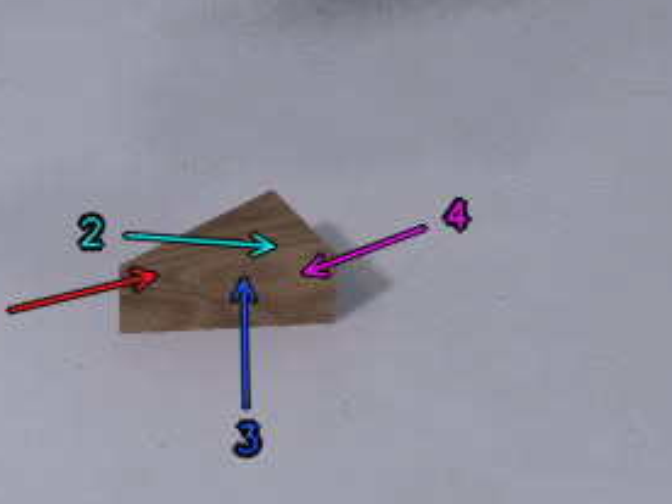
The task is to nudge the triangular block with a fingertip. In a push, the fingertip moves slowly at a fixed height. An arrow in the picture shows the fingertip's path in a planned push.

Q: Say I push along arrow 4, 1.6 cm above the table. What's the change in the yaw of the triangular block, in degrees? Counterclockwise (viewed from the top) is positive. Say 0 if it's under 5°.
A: -20
